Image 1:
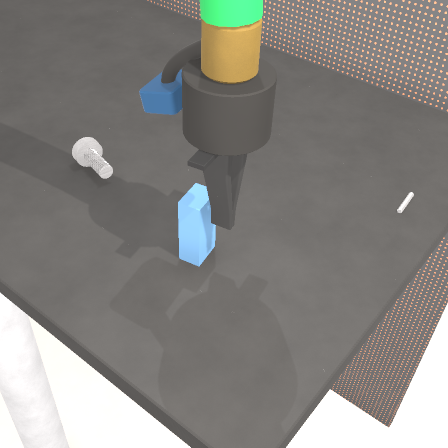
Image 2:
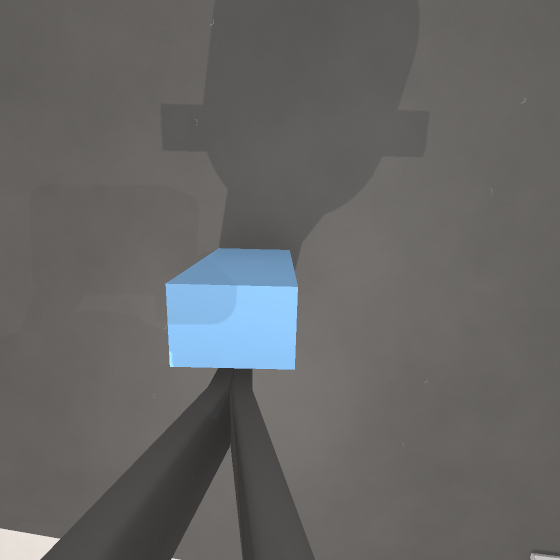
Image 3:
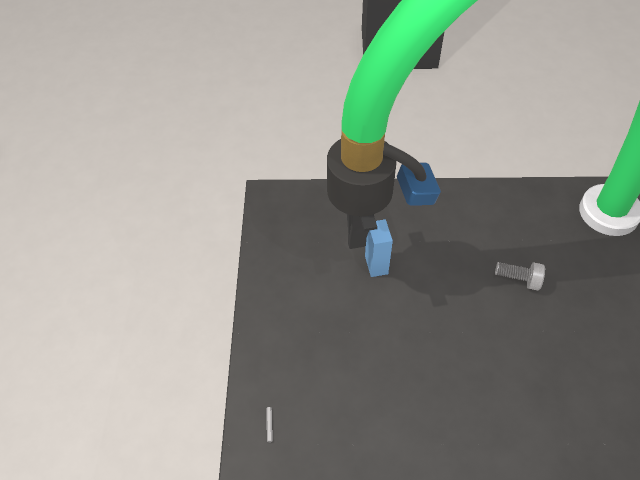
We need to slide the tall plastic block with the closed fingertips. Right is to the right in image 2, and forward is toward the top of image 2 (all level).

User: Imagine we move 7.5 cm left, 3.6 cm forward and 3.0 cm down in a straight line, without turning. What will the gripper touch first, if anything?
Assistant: The tall plastic block
